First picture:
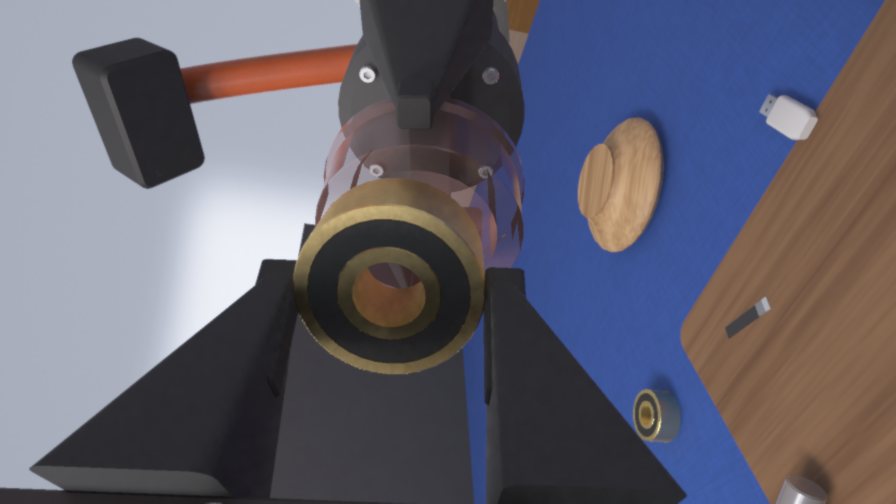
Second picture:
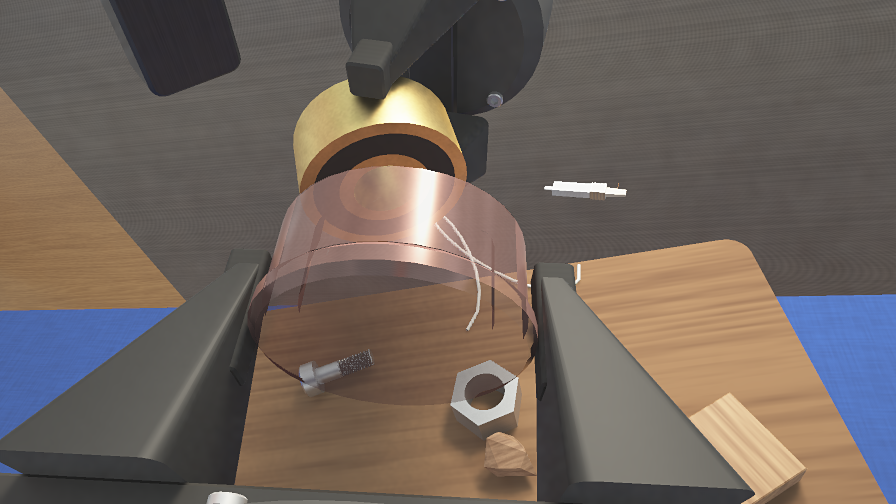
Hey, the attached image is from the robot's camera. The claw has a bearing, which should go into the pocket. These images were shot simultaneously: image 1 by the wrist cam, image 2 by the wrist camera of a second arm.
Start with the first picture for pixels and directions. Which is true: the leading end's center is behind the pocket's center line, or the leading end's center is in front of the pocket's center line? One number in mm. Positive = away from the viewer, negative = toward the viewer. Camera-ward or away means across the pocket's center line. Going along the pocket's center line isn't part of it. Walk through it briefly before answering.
The first picture: leading end at [398, 260], pocket at [419, 236]
The second picture: leading end at [385, 189], pocket at [404, 251]
Let g be the gap along the axis, d the offset away from the first picture's camera, and s the offset to the right in the first picture
s ≈ -4.2 mm
In the first picture it looks 5.7 mm out along the axis: 0.64 g + 0.77 d + 0.02 s = 5.7
In the second picture it looks -5.7 mm across the axis (right is positive): 0.97 d + 0.25 s = -5.7
Solving: g = 14.8 mm, d = -4.8 mm
=> -4.8
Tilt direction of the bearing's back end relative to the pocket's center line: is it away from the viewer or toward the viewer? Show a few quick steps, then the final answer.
If it were straight, the bearing would be seen about 42° from end-on
It's seen about 26° from end-on
Its back end leans 42 - 26 = 16° toward the viewer, so its leading end points away from the viewer
=> toward
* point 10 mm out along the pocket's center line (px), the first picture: [416, 263]
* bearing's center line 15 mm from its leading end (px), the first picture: [389, 291]
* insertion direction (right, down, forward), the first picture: [0.03, -0.66, 0.75]
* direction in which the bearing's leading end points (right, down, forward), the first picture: [0.03, -0.41, 0.91]
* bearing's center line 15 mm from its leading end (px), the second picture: [374, 144]
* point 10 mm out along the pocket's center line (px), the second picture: [408, 216]
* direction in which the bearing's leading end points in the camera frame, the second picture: [0.24, 0.78, -0.58]
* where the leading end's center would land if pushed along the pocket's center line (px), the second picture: [378, 240]
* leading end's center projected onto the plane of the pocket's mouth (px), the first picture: [404, 219]
